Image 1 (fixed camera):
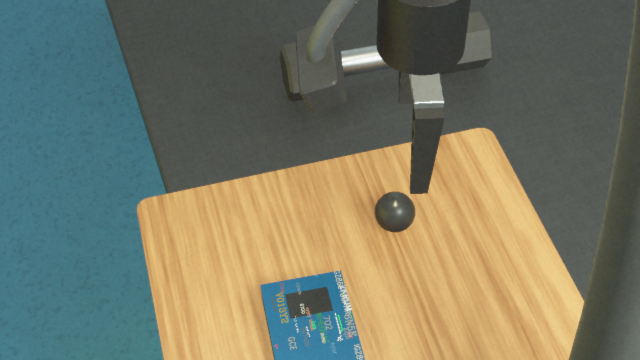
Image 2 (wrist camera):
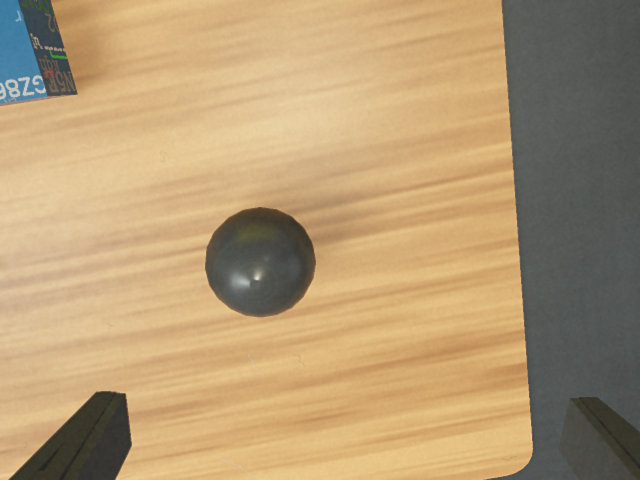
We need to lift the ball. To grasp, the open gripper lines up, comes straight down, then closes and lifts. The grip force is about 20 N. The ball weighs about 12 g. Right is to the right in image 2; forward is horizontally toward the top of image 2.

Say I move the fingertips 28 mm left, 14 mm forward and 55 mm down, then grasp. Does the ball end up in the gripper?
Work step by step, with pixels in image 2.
Open fingertips: (96, 261) and (392, 267)
Their height above the table: 18 mm
Way in: clear.
The fingers overlap it by 16 mm from their tips.
Width at the pads: 33 mm
Once gripped, the pads press on it about 10° from head-on.
Weight: about 12 g
Center of mass: (261, 262), 1 mm horizontally from the middle of where it's gripped
The pads can hold that.
Answer: Yes.
